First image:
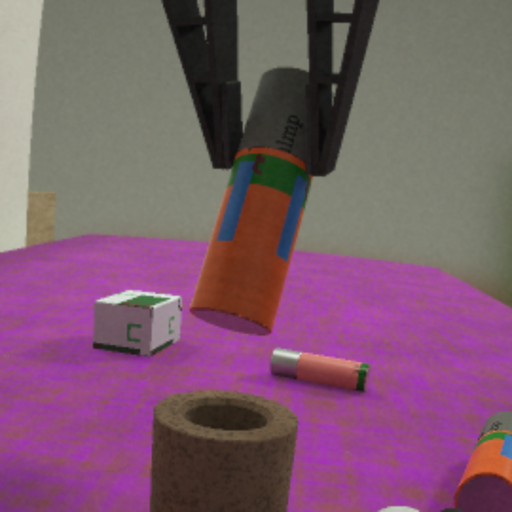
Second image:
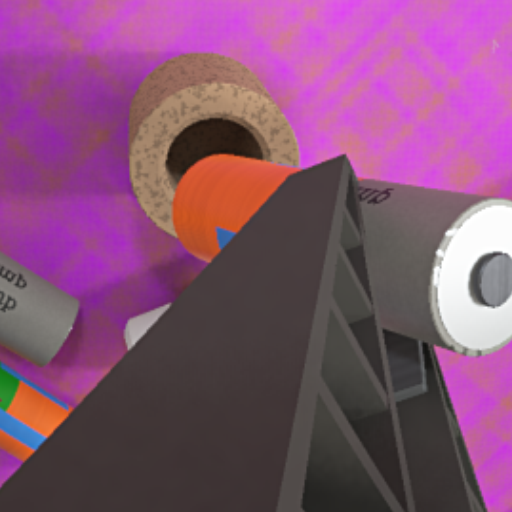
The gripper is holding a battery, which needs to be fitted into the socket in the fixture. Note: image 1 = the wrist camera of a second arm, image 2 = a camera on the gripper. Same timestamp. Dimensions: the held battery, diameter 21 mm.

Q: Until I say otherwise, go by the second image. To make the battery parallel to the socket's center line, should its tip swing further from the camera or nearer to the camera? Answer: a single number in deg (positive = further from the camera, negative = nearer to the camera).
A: -4

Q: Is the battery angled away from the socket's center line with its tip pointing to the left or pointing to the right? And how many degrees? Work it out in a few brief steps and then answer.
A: Tip at x=220, y=208
50 mm back along its center line: x=390, y=254
If it were straight, that would be at x=261, y=335
The difference has a component of 150.6 px to the right
At about 7.09 px/mm, that's 150.6 / 7.09 = 21.2 mm
Its tail end leans asin(21.2 / 50) = 25° that way, so its tip points to the left
Final answer: Left, 25°
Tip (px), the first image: x=230, y=322
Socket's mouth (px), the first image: x=226, y=412
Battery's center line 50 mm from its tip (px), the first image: x=279, y=147
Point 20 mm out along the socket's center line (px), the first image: x=232, y=337
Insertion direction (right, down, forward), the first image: [-0.08, 0.95, 0.31]
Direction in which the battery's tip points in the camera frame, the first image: [-0.26, 0.96, -0.09]
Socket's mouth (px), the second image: x=215, y=167
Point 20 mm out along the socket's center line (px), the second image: x=226, y=199
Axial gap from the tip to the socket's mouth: 23.9 mm
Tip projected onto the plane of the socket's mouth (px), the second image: x=208, y=169
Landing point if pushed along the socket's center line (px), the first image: x=222, y=414

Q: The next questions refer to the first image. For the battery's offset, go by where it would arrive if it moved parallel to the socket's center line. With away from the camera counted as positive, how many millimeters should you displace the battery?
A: 1.3 mm
